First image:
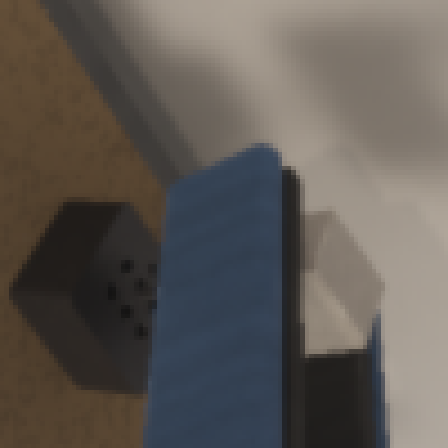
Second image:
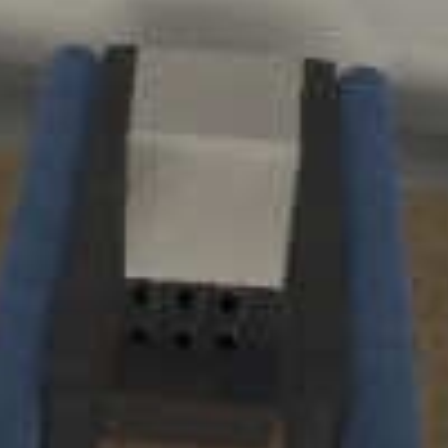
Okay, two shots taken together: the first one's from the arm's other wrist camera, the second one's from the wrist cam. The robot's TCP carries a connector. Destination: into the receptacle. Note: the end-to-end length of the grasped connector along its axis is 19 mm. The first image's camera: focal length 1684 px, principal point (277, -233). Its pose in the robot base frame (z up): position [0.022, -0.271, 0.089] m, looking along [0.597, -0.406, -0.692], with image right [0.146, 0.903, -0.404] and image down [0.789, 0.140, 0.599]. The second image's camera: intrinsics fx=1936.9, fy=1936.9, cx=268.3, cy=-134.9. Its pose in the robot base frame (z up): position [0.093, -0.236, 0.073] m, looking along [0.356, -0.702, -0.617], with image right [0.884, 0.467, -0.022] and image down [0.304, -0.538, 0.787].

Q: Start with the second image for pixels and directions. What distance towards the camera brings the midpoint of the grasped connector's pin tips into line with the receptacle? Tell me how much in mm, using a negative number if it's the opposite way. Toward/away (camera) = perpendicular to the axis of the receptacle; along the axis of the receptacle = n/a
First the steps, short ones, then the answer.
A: The second image: tip at (202, 297), receptacle at (185, 316)
The first image: tip at (162, 304), receptacle at (134, 298)
Let g be the gap along the axis, d the offset away from the second image's camera, and s the offset to the right in the second image
s ≈ 0.6 mm
In the second image it looks 1.3 mm out along the axis: 0.43 g + 0.9 d - 0.01 s = 1.3
In the first image it looks 2.3 mm out along the axis: 0.77 g + 0.49 d + 0.42 s = 2.3
Solving: g = 2.5 mm, d = 0.3 mm
=> 0.3
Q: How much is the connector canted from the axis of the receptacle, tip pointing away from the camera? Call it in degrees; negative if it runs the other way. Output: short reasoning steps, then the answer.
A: If it were straight, the connector would be seen about 26° from end-on
It's seen about 33° from end-on
Its tail end leans 33 - 26 = 7° further from the camera, so its tip points nearer to the camera
=> -7
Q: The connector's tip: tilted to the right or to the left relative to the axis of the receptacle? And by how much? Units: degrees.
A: right, 8 degrees
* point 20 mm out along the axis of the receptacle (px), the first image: (336, 316)
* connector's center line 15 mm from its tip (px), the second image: (214, 137)
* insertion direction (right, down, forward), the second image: [-0.17, 0.61, 0.78]
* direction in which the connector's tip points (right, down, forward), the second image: [-0.07, 0.72, 0.69]
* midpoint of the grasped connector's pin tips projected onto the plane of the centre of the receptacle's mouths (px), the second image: (196, 316)
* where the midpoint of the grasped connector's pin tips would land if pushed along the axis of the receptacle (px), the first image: (138, 302)
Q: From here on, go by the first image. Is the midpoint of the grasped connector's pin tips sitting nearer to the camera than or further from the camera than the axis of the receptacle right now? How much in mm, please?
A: further, 0.6 mm
